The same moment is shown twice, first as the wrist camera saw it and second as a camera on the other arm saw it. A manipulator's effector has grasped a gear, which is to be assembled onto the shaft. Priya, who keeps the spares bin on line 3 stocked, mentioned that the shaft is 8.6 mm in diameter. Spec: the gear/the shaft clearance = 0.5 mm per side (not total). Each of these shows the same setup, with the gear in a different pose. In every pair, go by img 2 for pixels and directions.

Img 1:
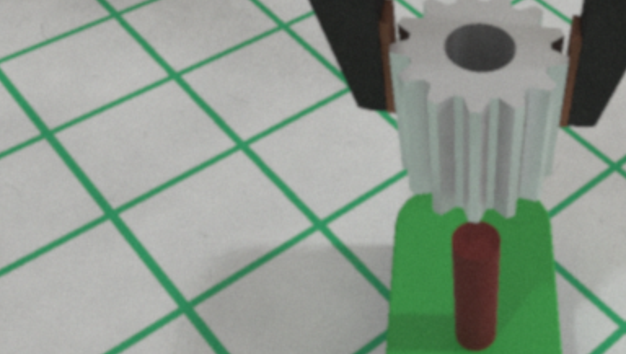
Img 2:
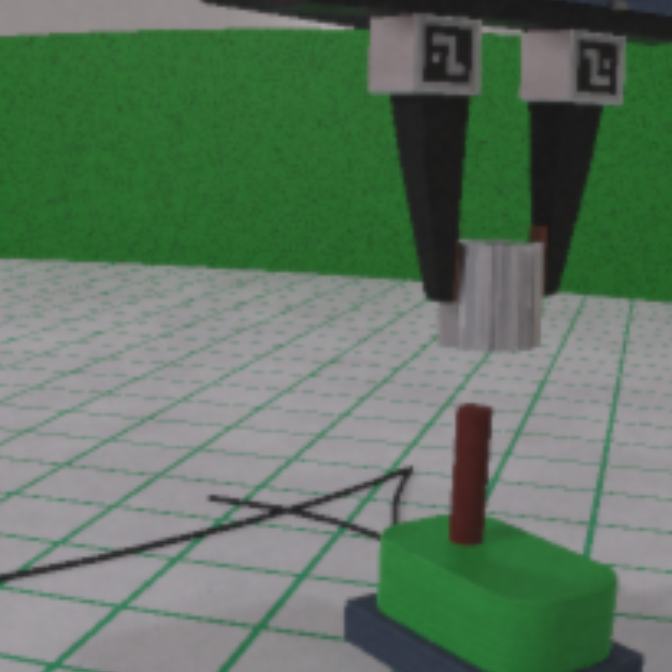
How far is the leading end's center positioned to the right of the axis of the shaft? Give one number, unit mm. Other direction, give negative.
2.4
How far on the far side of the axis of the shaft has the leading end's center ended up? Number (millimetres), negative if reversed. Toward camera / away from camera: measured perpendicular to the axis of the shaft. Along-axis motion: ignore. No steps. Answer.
-3.1
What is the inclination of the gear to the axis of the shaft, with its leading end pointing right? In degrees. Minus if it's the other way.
2
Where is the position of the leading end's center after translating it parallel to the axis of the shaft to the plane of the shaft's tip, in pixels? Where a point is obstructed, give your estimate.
[484, 411]
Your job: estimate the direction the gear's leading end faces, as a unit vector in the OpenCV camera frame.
[-0.01, 0.97, 0.26]

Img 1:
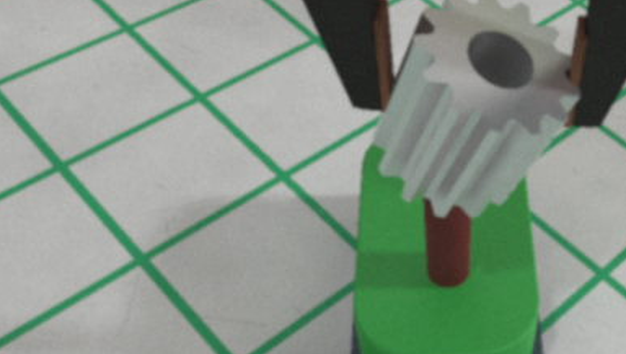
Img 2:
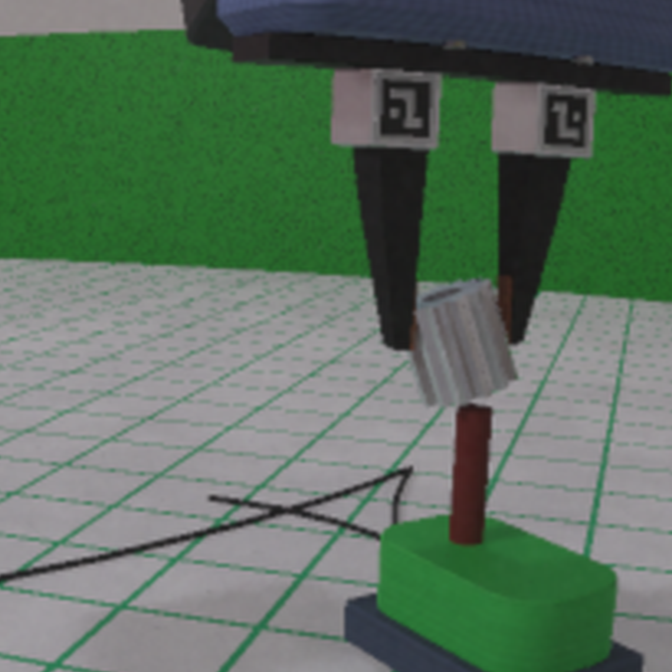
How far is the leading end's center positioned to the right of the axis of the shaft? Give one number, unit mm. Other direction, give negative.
-1.4
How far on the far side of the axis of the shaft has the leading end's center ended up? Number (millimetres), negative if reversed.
1.7
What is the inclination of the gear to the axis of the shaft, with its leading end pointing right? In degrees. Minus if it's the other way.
19
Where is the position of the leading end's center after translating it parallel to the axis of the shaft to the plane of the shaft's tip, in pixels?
[469, 405]
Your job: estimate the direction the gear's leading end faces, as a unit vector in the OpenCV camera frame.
[0.30, 0.90, 0.32]

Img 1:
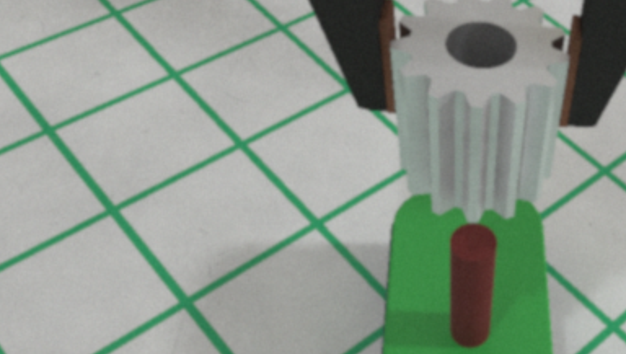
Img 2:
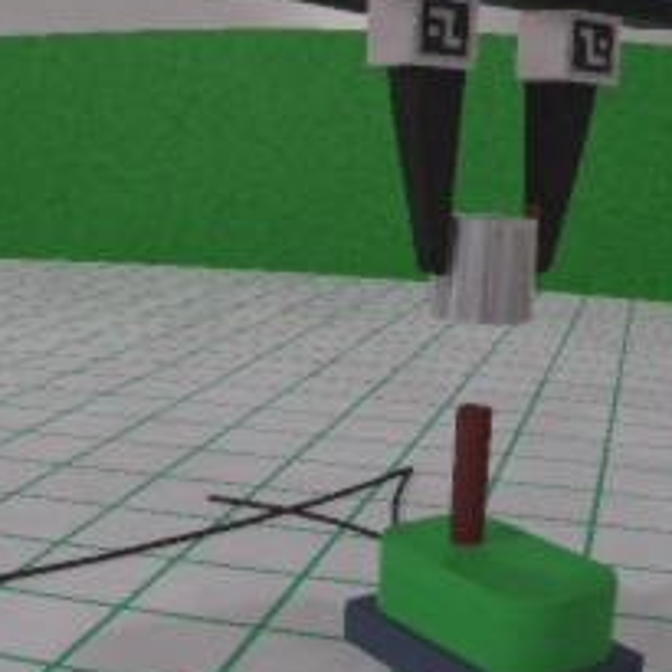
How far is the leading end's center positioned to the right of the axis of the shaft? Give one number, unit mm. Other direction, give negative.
0.0
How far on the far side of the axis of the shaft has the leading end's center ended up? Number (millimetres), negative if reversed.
0.0
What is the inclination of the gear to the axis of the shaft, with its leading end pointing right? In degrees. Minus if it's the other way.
0
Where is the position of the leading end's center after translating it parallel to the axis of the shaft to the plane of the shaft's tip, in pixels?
[474, 407]
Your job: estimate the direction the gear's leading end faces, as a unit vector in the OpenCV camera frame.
[-0.04, 0.96, 0.29]

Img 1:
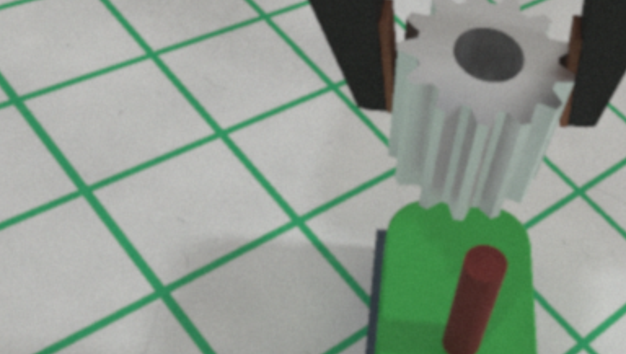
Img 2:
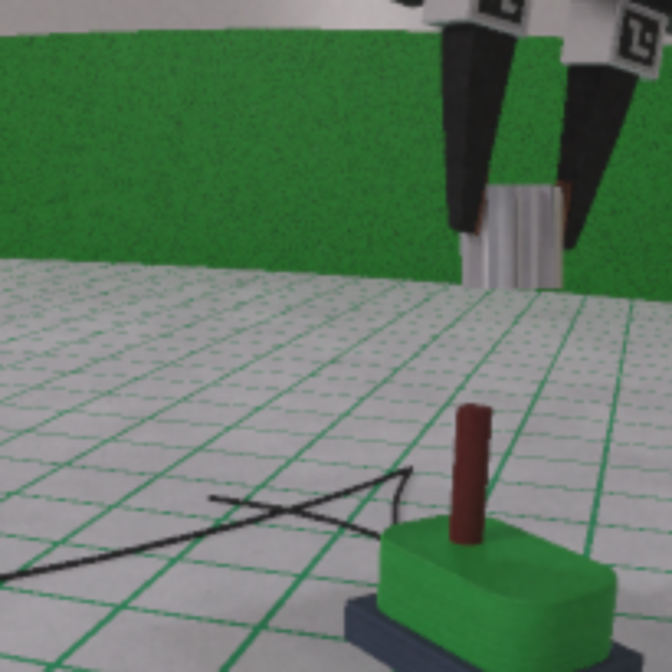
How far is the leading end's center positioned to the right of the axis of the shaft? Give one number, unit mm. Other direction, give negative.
7.0
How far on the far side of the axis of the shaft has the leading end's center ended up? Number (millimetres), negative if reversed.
4.9
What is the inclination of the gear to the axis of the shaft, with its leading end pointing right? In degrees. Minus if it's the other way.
4
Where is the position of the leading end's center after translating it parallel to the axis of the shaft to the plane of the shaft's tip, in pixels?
[504, 405]
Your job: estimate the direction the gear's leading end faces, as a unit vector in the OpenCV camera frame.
[0.02, 0.98, 0.19]

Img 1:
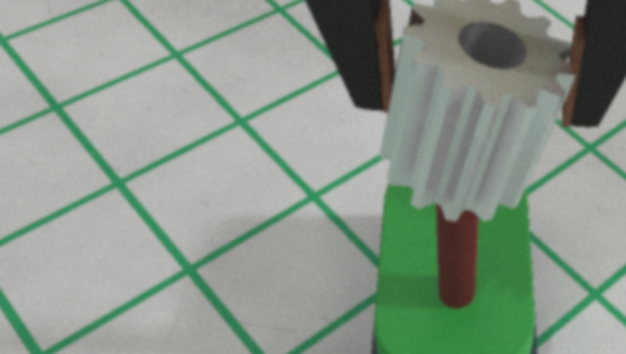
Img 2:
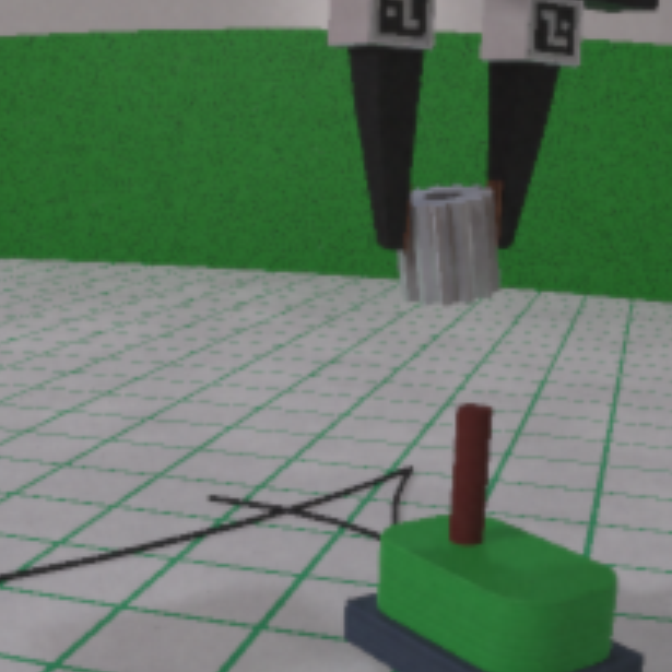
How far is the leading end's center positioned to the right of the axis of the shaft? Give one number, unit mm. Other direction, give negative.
-7.3
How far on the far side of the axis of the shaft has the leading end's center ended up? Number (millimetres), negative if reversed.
9.0
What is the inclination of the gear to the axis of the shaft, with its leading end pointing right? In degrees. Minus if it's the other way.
8
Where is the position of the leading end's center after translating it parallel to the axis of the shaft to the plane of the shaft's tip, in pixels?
[445, 397]
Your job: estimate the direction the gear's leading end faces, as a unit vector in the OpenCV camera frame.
[0.10, 0.90, 0.42]

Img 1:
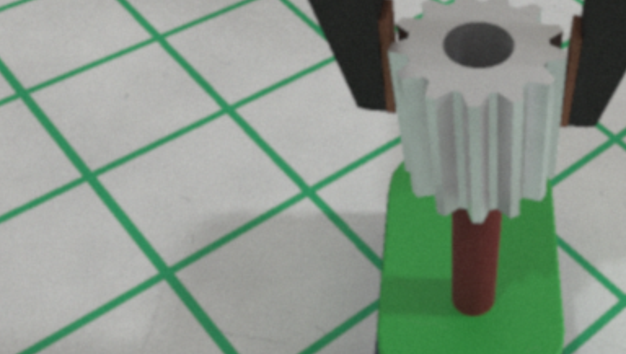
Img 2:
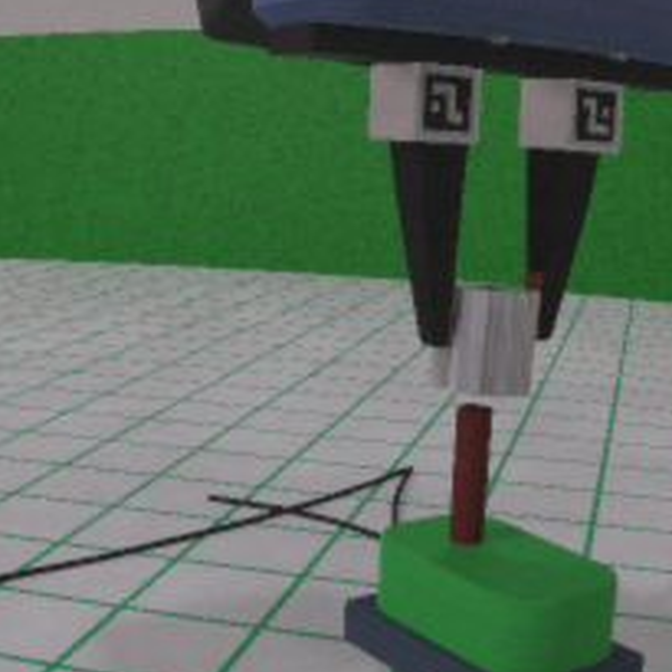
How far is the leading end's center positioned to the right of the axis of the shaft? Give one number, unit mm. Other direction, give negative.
0.8
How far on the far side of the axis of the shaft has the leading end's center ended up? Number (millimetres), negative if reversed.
-1.5
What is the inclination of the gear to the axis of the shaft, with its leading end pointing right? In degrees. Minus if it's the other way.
-2
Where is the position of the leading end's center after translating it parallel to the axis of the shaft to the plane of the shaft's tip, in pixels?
[478, 409]
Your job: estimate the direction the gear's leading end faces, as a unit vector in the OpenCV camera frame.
[-0.08, 0.96, 0.26]
